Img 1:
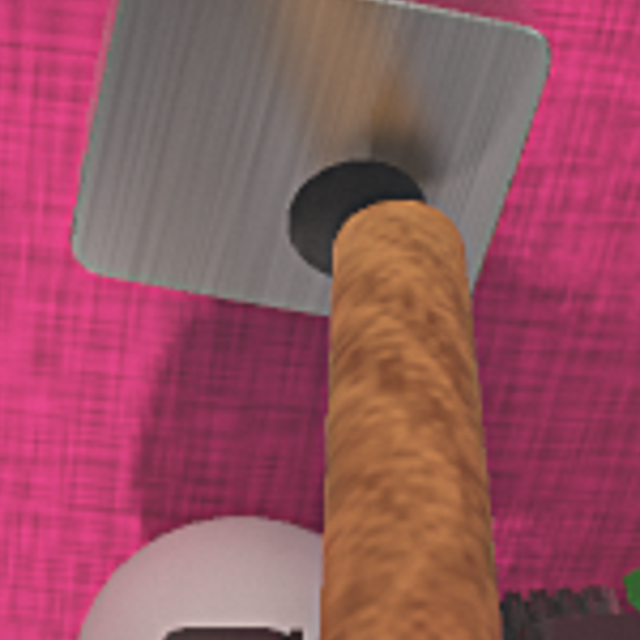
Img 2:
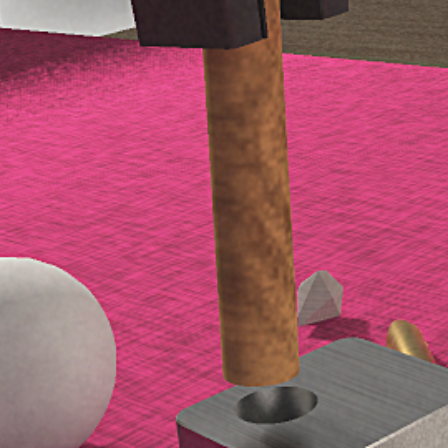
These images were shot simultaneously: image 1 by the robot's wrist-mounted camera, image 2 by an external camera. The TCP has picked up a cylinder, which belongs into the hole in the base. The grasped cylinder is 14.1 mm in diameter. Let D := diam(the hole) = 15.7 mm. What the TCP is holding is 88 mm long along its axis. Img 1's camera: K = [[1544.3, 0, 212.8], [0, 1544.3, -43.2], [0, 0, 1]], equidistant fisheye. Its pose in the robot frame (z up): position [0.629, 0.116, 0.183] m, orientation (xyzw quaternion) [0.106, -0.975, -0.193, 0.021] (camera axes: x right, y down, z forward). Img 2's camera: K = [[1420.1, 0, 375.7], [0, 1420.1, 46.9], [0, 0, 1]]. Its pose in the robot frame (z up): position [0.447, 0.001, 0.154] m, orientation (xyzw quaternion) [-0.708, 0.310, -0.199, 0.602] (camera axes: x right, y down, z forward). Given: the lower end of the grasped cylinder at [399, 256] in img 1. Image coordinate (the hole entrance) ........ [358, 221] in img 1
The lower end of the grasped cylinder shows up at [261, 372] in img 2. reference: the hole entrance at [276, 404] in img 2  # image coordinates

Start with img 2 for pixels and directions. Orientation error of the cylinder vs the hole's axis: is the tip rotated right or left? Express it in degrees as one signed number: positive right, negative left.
-3

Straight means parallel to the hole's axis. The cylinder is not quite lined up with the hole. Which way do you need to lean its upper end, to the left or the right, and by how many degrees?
To the left, 3°

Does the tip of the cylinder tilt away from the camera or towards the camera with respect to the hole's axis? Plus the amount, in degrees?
Towards, 4 degrees

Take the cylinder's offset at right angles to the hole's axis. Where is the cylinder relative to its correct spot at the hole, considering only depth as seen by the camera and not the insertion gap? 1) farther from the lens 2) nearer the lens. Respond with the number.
2

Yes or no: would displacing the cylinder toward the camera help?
No

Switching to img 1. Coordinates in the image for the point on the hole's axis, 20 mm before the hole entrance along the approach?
[374, 328]

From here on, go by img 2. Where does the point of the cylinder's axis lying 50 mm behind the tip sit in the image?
[245, 102]

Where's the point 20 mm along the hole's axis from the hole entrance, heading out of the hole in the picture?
[264, 303]

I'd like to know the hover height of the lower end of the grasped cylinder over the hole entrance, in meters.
0.008 m

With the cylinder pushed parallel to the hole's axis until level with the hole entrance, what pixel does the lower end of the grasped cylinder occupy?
[266, 413]

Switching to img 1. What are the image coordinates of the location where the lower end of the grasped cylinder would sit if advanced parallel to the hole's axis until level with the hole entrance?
[391, 216]

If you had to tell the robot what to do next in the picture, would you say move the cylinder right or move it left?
I'd say move it left.
